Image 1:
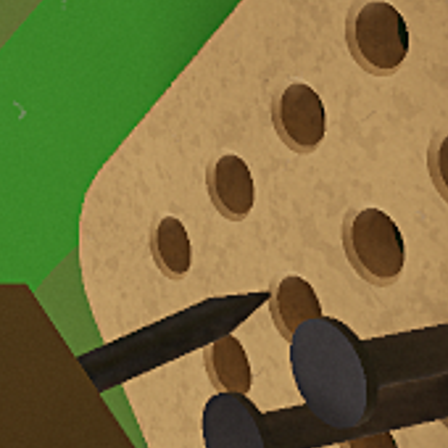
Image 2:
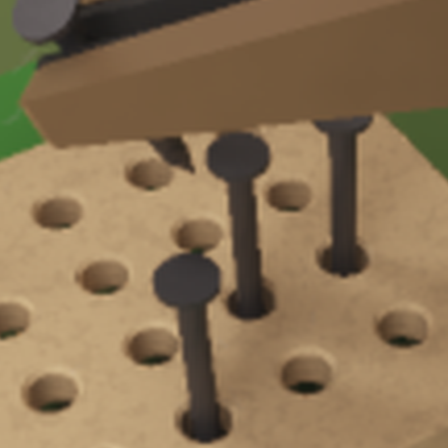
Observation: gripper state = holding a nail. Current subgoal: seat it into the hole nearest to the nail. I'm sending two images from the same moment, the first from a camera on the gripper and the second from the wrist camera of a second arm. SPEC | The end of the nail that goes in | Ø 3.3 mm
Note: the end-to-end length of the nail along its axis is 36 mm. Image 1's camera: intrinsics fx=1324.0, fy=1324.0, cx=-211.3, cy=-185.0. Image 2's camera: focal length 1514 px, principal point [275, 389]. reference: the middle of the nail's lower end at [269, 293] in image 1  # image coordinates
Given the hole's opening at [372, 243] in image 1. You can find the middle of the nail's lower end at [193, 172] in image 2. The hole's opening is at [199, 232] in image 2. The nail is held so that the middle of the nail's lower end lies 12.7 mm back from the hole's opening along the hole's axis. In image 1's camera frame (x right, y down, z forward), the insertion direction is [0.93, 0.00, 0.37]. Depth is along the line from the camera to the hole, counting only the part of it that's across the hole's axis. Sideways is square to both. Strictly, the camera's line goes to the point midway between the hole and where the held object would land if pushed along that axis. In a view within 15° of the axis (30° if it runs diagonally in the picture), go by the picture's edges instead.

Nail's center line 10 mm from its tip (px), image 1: [165, 340]
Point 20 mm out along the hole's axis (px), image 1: [192, 273]
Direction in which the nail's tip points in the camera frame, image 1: [0.93, -0.36, 0.11]
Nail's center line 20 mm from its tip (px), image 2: [116, 87]
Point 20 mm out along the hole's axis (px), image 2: [184, 110]
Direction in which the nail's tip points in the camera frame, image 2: [0.37, 0.33, 0.87]
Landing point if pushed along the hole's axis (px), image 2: [202, 246]
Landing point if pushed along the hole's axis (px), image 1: [382, 273]

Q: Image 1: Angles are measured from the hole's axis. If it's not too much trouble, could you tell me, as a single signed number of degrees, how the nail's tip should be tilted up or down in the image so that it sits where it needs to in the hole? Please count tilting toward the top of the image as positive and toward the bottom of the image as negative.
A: -13°

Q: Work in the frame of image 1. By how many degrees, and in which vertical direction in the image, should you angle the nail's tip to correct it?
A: 13° down

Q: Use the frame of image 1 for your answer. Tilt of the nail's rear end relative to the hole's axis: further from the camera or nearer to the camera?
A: Further

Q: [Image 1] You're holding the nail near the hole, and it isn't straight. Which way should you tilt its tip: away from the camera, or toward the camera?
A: away
